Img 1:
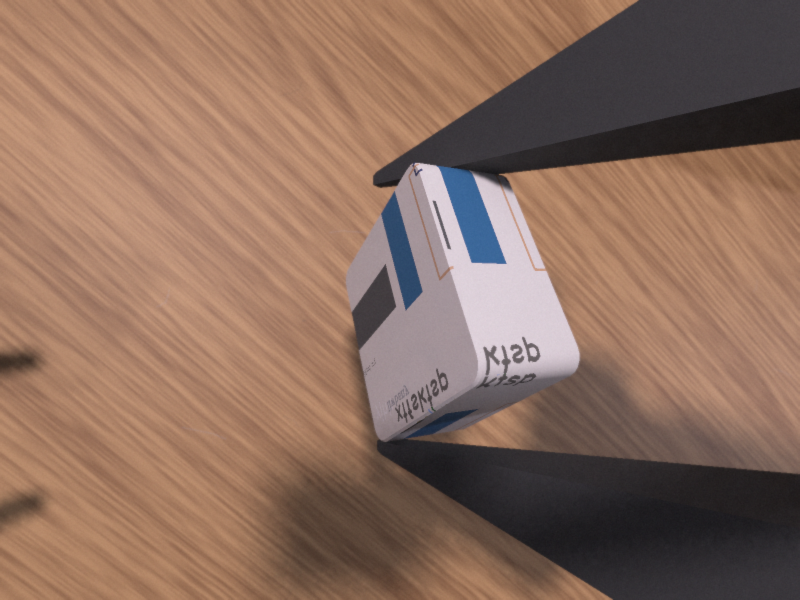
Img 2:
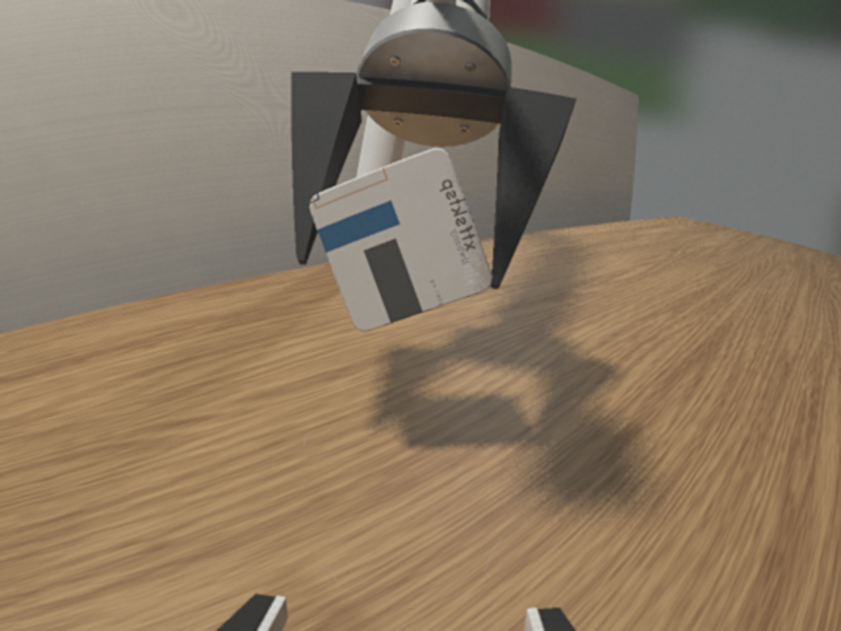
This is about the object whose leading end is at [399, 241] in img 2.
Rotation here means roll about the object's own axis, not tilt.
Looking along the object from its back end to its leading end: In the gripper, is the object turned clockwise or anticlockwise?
clockwise
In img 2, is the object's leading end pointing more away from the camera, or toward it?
toward
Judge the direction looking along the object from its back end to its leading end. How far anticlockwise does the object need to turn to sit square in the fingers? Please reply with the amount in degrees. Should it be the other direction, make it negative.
+27
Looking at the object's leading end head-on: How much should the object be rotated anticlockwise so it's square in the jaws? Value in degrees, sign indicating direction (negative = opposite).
-27
